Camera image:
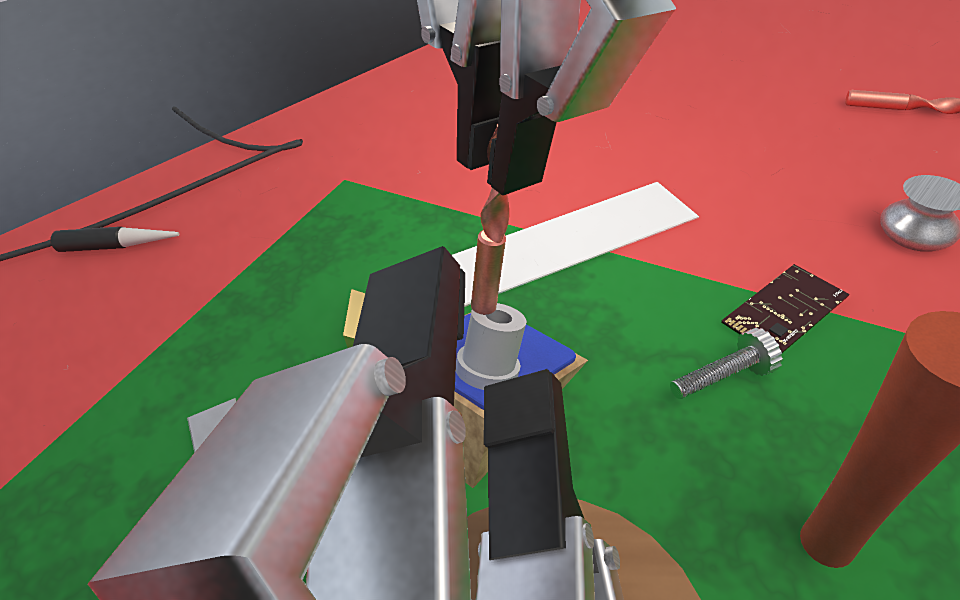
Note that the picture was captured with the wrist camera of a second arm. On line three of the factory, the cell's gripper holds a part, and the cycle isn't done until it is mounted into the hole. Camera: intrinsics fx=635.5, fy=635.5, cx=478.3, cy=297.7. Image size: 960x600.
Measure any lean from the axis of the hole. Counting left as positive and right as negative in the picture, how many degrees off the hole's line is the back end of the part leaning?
3°
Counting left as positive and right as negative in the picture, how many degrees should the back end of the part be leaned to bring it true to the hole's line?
-3°
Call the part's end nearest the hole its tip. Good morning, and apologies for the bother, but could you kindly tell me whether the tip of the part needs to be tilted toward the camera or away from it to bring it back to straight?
Toward
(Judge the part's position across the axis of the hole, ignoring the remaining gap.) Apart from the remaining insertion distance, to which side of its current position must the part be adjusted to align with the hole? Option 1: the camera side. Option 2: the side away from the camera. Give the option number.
1
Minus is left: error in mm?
-6.5 mm
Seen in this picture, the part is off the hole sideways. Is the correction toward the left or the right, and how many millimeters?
Toward the right, 6.5 mm
